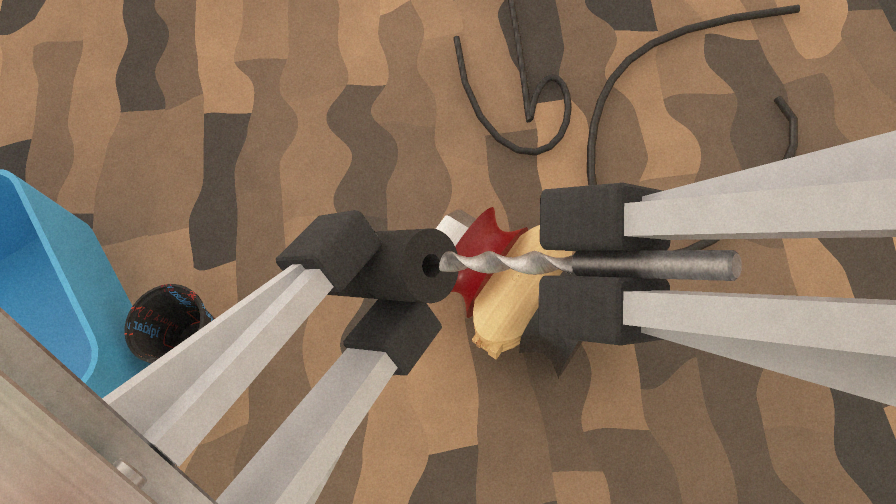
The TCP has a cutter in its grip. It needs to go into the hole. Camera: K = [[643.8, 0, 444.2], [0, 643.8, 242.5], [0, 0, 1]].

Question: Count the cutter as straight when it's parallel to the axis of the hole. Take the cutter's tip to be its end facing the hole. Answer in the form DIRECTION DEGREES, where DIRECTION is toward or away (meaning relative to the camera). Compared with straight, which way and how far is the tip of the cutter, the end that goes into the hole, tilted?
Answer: toward 3
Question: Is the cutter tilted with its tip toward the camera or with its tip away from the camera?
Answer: It's tilted 3° with its tip toward the camera.
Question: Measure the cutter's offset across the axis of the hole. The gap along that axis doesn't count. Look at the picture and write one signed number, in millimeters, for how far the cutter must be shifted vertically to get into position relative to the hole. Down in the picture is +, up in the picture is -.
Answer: +0.9 mm
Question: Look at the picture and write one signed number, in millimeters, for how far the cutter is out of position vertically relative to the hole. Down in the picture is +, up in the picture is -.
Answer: -0.9 mm
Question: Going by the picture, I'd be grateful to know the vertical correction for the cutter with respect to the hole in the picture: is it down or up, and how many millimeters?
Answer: Down, 0.9 mm
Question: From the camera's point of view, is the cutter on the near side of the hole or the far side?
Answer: The near side.
